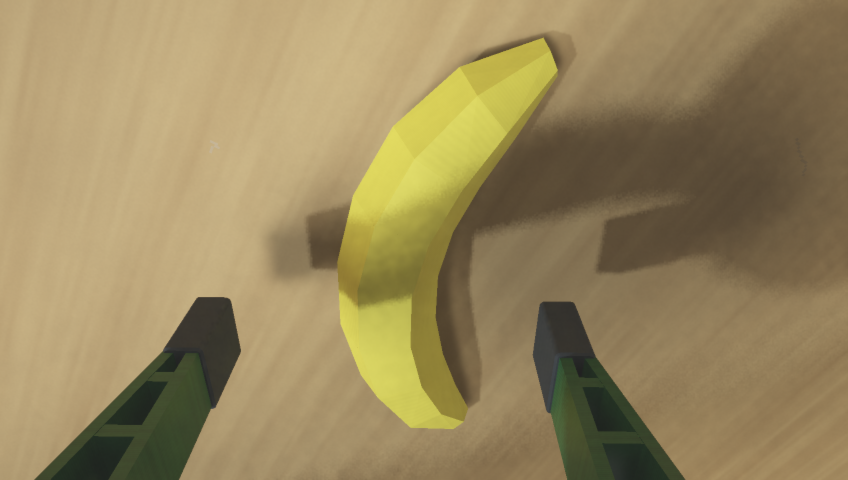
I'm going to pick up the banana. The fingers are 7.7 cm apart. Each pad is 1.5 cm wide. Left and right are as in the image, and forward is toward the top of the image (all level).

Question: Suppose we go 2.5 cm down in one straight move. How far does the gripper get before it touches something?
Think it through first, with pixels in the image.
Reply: Path of the gripper's tip: [386, 327] to [392, 275]
Height above the table: 3.2 cm to 0.7 cm
Nothing is in the way.
Answer: All the way
